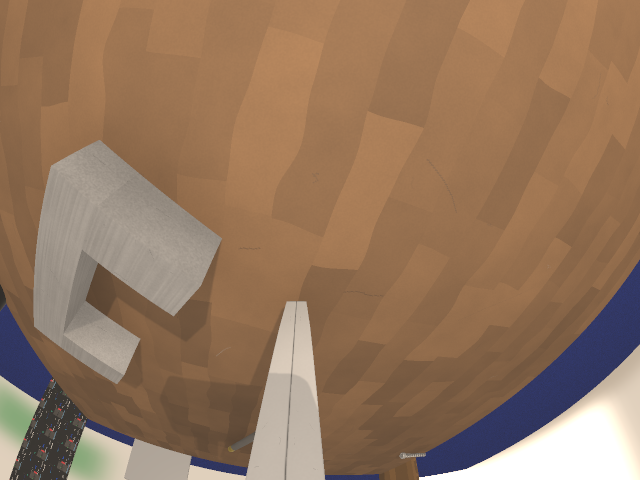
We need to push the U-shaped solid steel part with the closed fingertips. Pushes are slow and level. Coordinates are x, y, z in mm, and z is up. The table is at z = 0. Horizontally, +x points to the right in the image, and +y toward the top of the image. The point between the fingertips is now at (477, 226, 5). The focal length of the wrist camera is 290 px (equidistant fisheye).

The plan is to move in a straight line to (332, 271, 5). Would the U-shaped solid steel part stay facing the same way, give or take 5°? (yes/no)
no

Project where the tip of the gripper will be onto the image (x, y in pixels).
(45, 236)

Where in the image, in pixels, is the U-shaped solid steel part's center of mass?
(86, 284)

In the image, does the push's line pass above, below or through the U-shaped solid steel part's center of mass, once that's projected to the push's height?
Above it
